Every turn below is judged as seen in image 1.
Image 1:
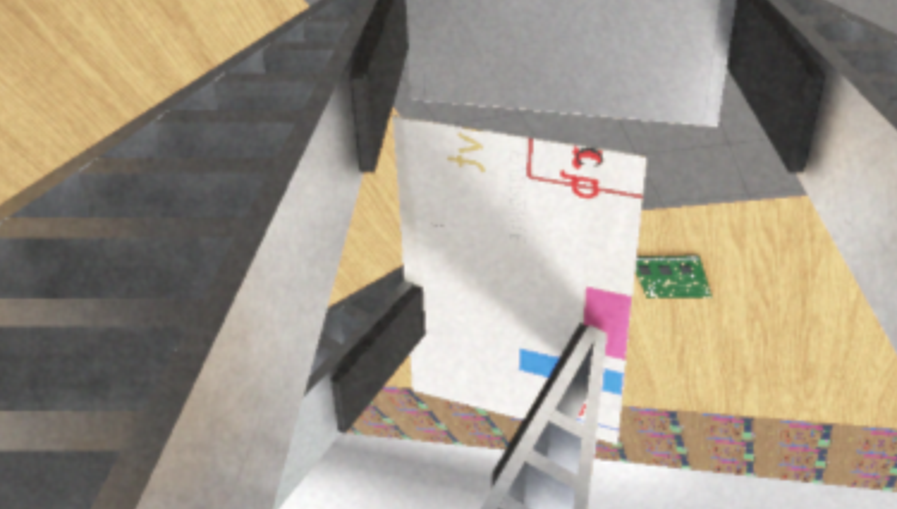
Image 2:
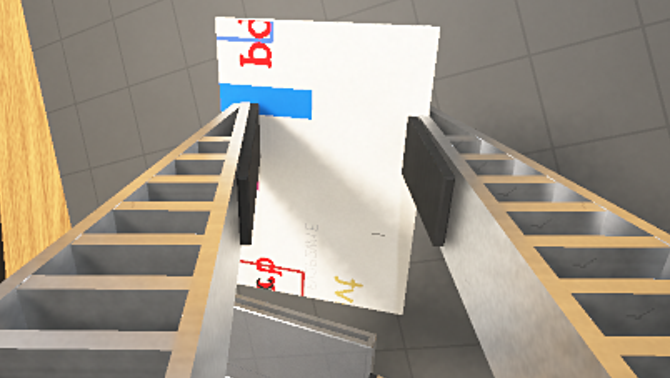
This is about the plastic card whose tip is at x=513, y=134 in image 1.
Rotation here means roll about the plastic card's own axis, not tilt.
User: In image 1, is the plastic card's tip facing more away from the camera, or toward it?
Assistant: Toward
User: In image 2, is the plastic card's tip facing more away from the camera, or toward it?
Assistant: Away
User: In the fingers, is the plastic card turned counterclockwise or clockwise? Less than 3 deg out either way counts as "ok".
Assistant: Counterclockwise
